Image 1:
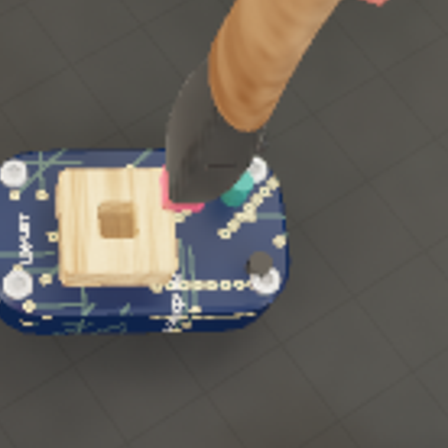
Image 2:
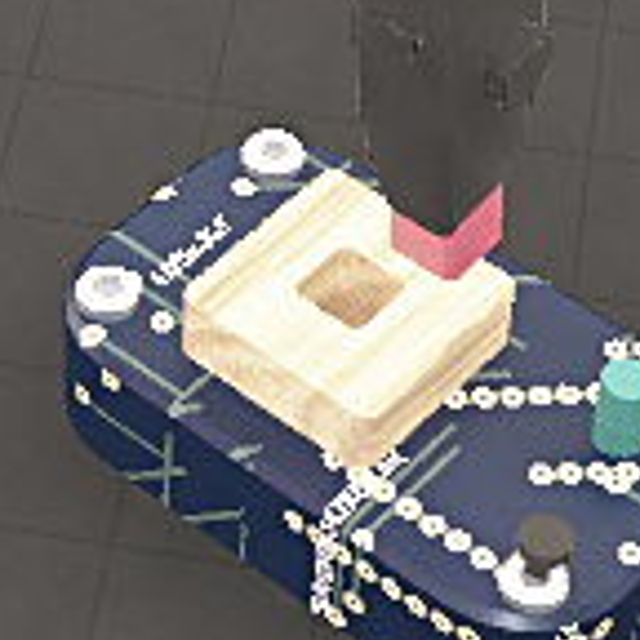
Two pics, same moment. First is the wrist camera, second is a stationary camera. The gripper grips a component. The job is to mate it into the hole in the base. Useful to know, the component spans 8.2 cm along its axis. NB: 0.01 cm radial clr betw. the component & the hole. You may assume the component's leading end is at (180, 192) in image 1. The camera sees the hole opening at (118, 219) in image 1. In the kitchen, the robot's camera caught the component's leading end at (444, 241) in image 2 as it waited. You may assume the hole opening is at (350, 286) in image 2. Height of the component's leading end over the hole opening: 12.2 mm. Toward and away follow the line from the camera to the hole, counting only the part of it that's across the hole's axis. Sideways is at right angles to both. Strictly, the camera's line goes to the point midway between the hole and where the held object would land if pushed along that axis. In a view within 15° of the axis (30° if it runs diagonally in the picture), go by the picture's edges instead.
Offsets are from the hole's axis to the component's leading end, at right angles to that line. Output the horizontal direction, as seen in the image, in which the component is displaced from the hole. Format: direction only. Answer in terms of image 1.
right

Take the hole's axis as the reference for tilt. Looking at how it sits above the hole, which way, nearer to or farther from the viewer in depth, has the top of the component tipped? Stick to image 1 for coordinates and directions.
Toward the viewer

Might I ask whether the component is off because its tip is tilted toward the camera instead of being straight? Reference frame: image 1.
No
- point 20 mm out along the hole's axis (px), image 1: (134, 170)
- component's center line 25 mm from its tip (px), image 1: (210, 135)
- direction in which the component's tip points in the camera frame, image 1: [-0.01, 0.22, 0.98]
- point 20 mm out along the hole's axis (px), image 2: (366, 114)
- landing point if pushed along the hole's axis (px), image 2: (431, 343)
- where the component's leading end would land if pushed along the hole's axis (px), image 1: (167, 220)

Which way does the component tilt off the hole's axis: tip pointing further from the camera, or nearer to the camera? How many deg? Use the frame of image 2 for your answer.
4° further
